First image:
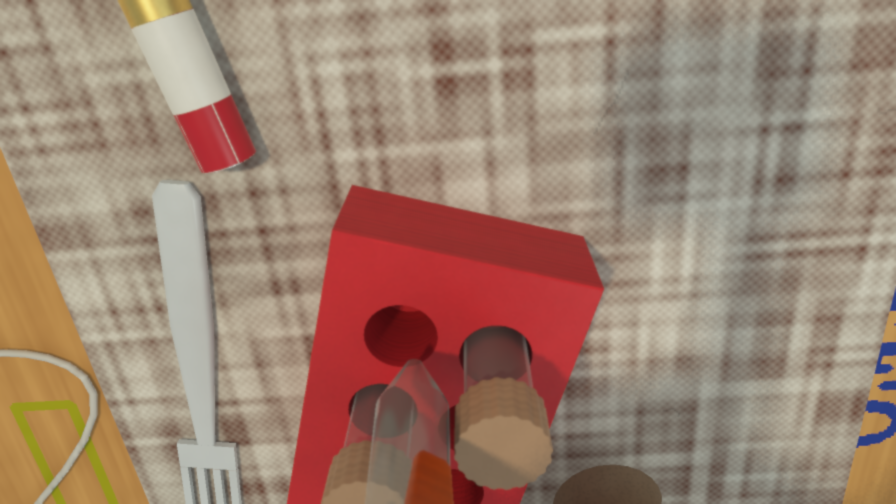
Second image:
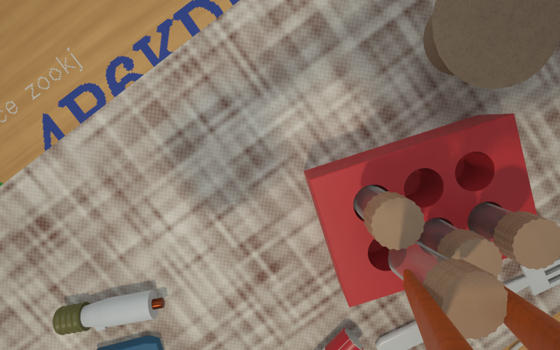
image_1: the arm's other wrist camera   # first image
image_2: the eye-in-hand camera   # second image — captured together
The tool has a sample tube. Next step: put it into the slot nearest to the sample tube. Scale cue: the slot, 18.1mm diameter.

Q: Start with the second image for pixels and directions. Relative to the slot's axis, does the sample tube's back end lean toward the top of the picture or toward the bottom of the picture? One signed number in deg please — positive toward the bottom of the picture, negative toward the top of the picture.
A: -4

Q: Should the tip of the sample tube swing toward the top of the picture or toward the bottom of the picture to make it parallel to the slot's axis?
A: Up

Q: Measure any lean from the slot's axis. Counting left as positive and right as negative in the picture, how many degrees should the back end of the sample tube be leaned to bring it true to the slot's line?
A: 3°

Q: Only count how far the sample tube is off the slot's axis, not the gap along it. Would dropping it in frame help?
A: Yes

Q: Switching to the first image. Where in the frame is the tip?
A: (414, 365)

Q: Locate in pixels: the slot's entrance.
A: (400, 336)

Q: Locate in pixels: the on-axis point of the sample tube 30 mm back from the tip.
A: (409, 469)

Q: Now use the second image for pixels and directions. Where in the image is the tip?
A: (393, 248)

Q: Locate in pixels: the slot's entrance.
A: (387, 252)

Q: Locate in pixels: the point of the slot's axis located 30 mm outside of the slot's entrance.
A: (411, 279)

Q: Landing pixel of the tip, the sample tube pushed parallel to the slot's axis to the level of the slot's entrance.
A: (387, 242)

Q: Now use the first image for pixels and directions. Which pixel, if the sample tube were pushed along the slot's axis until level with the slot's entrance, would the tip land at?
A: (416, 345)
